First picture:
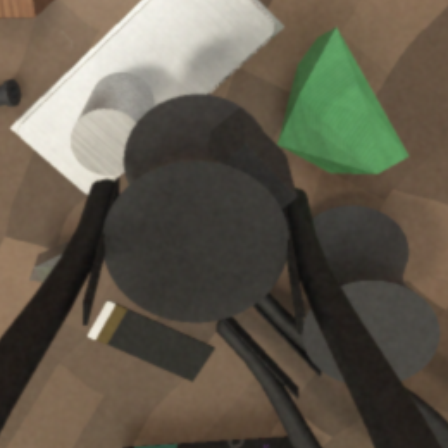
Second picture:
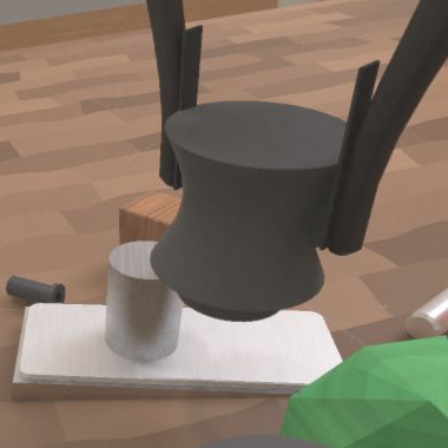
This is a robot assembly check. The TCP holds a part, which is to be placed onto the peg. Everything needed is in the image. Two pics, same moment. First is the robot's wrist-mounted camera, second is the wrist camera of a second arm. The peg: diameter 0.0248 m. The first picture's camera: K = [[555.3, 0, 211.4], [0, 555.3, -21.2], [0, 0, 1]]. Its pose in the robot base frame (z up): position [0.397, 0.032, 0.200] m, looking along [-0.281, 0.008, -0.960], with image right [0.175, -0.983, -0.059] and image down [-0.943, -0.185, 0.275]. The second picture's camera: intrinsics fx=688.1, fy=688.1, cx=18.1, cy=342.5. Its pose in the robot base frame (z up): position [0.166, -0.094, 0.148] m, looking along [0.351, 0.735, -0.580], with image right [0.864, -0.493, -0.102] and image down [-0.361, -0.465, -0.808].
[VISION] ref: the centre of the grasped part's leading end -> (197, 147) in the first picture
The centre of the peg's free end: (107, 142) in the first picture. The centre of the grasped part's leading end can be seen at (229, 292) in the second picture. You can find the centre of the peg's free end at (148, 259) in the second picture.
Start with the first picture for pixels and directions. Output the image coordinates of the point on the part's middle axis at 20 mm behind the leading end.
(197, 182)
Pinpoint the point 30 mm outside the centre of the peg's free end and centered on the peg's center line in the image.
(86, 197)
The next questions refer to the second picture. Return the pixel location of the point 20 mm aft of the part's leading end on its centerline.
(242, 229)
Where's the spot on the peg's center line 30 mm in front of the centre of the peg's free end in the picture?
(157, 168)
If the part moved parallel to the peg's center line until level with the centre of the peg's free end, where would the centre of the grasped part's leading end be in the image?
(228, 298)
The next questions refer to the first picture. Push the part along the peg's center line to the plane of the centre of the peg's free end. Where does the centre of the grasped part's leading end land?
(198, 144)
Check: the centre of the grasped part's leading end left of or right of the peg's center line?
Right
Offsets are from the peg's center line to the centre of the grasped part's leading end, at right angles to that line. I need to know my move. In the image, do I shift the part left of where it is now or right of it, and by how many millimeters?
Left of it, 29.9 mm
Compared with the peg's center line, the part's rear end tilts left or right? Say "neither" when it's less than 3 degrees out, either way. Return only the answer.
neither
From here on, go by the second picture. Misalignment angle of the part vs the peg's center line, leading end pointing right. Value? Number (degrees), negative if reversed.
-1.0
